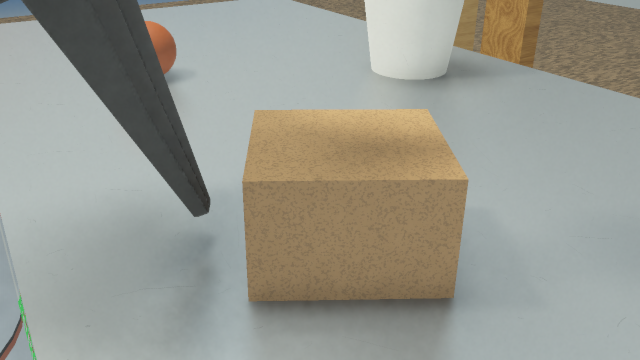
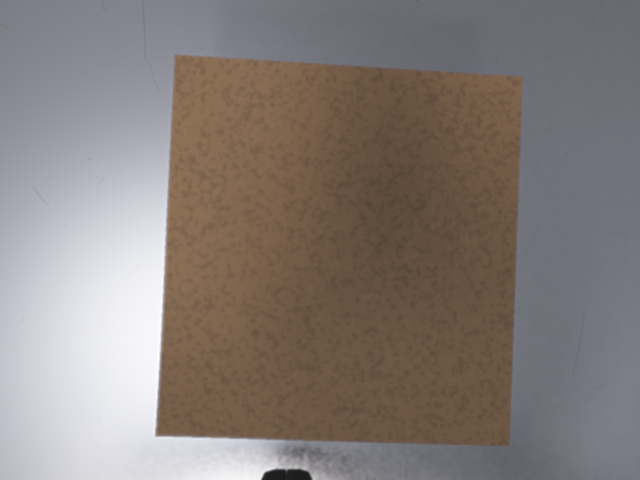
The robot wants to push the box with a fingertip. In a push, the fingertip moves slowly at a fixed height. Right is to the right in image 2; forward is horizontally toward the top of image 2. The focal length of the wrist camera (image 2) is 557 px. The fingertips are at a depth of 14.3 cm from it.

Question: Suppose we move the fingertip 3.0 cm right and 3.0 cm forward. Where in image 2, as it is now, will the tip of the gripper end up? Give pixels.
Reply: (400, 358)

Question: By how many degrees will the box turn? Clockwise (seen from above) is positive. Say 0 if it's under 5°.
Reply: -16
